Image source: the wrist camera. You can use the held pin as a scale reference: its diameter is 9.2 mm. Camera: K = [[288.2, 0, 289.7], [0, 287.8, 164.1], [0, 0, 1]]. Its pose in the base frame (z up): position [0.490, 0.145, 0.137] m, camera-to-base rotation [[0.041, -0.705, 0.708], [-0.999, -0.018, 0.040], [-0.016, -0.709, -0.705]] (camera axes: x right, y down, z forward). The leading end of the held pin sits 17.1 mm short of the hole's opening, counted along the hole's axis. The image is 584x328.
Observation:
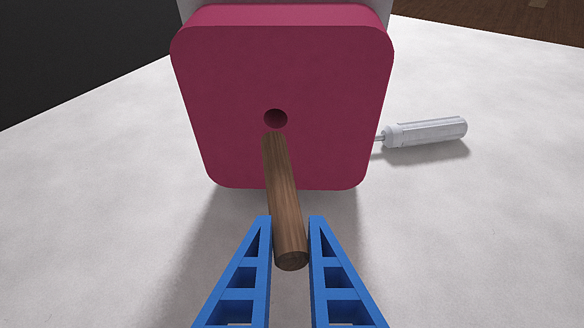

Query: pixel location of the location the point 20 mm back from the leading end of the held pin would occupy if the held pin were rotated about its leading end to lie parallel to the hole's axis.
[267, 179]
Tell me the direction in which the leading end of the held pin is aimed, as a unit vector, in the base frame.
[0.98, 0.19, -0.01]
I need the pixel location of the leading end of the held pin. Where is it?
[272, 139]
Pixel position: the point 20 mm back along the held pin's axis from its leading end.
[279, 178]
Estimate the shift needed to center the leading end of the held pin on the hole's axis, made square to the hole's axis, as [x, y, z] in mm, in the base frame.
[0.0, 0.5, -3.1]
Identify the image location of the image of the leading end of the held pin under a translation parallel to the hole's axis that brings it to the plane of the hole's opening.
[276, 112]
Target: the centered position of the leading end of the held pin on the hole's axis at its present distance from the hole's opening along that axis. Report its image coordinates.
[272, 145]
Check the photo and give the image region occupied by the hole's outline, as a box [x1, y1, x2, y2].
[263, 108, 287, 128]
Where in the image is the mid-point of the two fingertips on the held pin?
[290, 229]
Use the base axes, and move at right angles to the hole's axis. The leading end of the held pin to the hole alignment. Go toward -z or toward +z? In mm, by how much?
3 mm -z
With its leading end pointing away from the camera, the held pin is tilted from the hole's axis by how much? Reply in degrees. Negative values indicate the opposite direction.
2
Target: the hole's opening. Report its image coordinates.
[275, 118]
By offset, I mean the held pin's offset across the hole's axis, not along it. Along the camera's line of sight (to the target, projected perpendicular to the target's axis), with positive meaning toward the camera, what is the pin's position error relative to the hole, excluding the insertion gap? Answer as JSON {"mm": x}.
{"mm": 3}
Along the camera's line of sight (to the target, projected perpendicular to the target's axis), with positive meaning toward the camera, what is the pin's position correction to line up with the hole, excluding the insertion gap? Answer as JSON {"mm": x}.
{"mm": -3}
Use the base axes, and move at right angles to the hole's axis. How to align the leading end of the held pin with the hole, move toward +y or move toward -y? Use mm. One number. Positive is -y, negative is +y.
0
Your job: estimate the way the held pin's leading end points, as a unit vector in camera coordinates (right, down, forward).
[-0.15, -0.69, 0.71]
